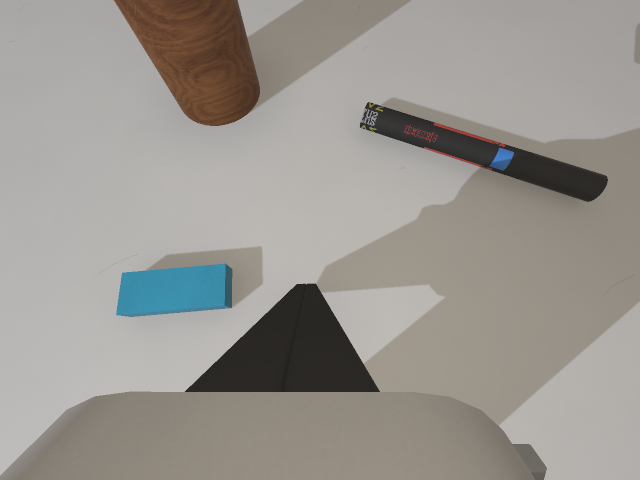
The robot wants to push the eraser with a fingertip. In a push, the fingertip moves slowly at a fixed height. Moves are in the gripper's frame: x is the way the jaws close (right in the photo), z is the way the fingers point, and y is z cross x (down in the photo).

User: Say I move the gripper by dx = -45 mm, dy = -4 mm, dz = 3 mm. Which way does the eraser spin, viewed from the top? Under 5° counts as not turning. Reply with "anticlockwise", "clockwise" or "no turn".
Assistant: no turn

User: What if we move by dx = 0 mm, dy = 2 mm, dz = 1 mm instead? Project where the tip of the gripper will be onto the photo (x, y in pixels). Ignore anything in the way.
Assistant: (307, 294)
